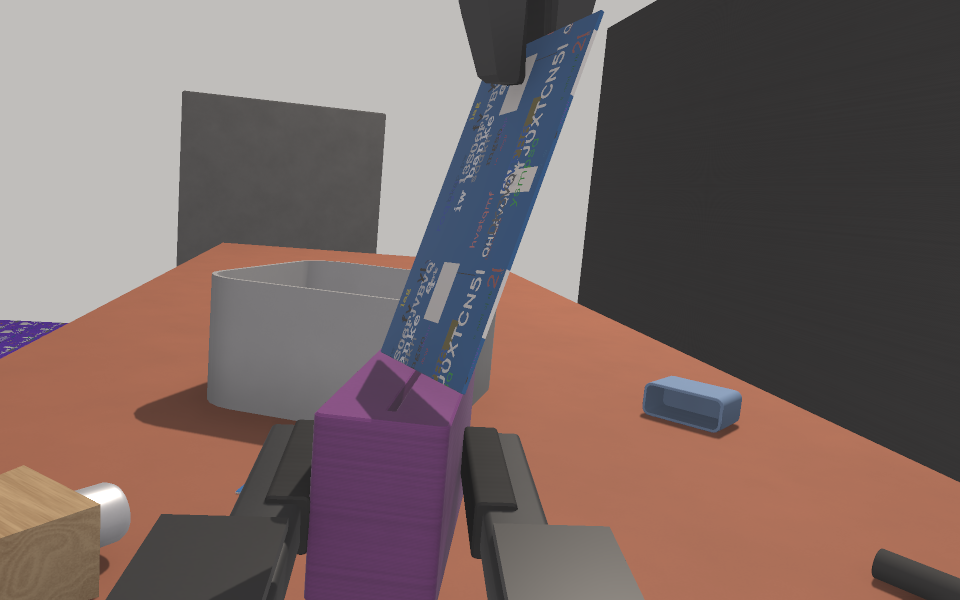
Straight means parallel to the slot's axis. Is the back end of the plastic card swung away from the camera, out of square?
Yes

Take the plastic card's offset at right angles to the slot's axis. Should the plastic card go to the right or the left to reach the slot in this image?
The left

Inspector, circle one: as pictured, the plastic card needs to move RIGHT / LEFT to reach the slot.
Left

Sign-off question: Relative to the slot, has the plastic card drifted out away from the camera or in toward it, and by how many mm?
In toward the camera, 6.8 mm

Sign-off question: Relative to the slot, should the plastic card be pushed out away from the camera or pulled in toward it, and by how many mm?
Out away from the camera, 6.8 mm

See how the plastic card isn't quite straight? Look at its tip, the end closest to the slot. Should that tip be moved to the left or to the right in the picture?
Right
